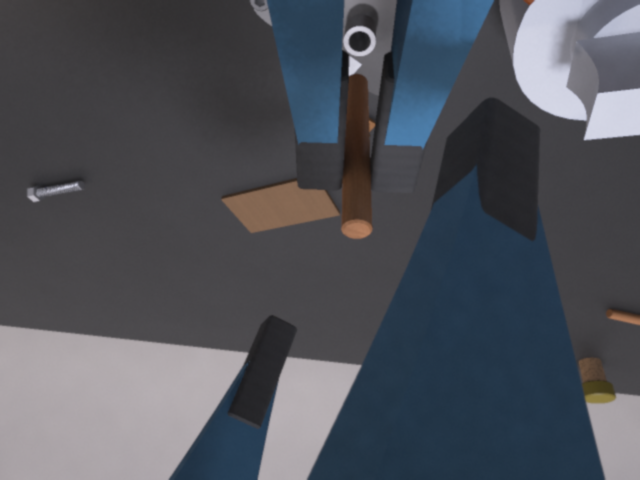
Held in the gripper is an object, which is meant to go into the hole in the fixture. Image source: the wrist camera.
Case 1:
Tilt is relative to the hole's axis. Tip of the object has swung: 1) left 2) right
1
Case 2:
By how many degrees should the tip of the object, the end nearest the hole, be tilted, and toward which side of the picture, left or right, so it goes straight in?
3° to the right
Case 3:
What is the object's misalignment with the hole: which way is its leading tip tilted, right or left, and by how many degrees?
Left, 3 degrees
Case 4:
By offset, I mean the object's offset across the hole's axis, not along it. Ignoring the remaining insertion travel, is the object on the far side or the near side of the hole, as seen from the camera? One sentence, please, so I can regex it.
It is on the near side.
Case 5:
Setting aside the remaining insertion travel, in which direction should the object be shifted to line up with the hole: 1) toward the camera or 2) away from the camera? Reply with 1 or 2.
2
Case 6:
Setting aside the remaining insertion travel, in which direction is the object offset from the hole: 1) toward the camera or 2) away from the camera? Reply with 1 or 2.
1
